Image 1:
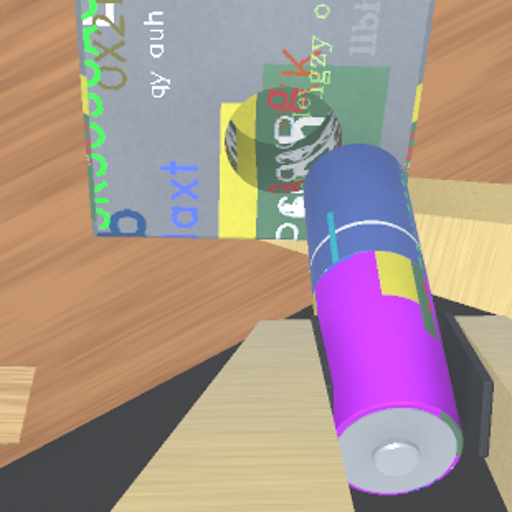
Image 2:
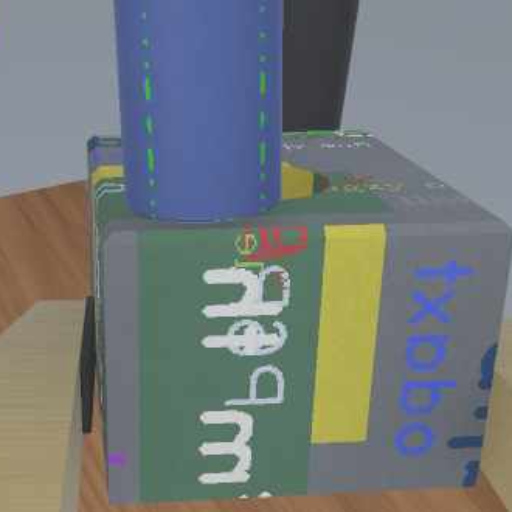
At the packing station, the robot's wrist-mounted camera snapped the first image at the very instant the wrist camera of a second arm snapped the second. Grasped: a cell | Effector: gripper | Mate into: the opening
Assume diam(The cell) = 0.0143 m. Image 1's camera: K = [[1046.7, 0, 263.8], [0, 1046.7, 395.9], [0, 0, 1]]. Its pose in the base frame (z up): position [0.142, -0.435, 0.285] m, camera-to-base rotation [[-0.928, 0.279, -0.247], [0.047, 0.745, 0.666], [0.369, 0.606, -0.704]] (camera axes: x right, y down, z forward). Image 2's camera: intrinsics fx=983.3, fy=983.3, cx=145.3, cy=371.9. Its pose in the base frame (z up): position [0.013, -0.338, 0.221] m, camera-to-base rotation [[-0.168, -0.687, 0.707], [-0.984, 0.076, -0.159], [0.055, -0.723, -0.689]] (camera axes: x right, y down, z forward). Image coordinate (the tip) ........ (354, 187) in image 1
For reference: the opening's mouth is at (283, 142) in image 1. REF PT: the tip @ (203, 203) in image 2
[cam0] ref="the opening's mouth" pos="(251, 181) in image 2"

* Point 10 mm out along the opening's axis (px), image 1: (287, 180)
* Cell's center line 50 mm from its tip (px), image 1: (395, 452)
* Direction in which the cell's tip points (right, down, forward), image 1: [-0.02, -0.70, 0.72]
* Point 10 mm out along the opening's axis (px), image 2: (256, 79)
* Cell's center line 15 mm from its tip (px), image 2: (198, 32)
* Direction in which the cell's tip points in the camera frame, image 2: [0.05, 0.91, 0.40]
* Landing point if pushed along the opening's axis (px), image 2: (202, 208)
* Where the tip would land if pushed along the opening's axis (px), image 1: (353, 186)
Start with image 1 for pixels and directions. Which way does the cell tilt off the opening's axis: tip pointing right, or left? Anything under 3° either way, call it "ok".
ok
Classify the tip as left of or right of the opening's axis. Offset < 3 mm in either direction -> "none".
Right
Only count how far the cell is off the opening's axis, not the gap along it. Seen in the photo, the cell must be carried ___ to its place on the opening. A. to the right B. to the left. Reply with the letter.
B
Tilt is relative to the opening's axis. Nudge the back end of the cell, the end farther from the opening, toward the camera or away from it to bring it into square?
Toward the camera
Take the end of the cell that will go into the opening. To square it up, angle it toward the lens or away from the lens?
Away from the lens
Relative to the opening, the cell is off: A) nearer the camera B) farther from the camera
B
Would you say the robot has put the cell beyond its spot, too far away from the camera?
Yes
